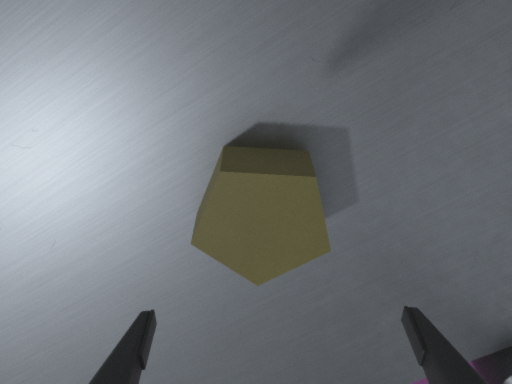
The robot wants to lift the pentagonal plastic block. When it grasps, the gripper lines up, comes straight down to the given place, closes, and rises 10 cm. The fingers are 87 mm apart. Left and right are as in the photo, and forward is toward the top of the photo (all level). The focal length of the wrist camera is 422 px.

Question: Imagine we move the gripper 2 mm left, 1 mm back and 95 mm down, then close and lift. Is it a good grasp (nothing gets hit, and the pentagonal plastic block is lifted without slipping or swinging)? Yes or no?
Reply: Yes
